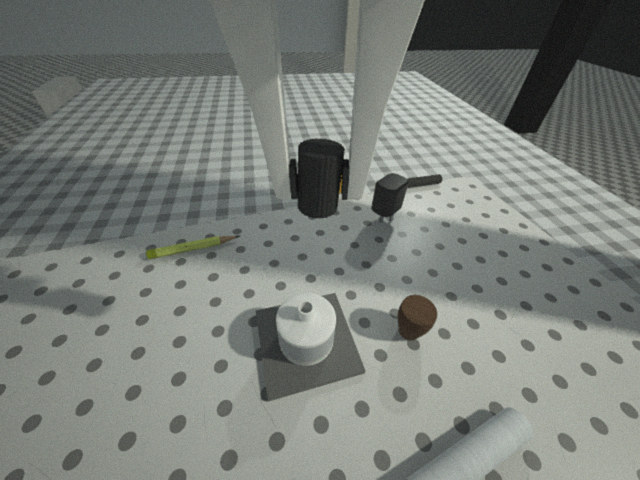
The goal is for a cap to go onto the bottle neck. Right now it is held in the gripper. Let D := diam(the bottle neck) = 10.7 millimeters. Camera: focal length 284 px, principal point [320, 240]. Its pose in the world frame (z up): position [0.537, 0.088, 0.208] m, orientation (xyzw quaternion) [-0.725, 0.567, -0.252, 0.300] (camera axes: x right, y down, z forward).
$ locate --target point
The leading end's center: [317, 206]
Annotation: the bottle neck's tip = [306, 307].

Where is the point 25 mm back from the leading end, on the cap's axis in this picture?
[321, 150]
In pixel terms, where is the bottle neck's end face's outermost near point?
[305, 314]
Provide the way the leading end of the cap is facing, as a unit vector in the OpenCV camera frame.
[-0.06, 0.75, 0.66]
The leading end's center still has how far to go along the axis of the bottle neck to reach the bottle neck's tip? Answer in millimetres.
88 mm
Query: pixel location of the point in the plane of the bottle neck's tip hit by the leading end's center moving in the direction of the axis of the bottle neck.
[314, 316]
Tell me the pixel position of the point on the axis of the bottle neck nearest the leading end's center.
[304, 196]
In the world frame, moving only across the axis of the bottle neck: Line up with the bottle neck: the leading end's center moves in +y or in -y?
+y
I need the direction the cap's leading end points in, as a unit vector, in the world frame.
[-0.05, 0.03, -1.00]
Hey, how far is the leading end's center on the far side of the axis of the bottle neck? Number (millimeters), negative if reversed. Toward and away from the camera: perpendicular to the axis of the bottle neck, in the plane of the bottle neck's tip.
-7
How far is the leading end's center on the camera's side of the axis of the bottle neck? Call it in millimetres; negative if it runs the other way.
+7
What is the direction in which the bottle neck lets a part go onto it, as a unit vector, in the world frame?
[0.00, 0.00, -1.00]
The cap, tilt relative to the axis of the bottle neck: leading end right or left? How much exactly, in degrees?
Left, 2°
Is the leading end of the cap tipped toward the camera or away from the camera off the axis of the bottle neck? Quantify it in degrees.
Toward, 2°
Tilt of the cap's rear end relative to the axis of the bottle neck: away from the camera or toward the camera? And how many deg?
Away, 2°
